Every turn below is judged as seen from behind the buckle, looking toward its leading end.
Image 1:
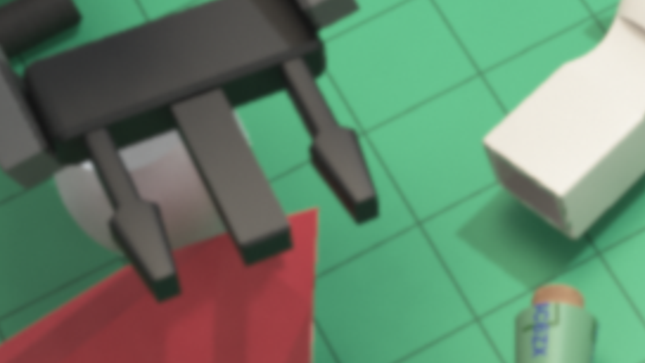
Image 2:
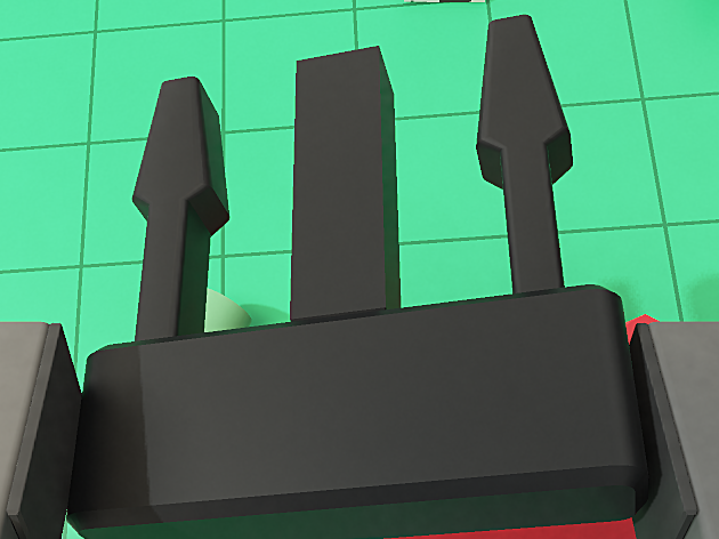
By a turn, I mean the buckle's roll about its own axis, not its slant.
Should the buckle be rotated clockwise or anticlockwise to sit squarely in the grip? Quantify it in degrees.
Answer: clockwise, 15°
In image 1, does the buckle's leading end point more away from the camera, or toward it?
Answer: toward
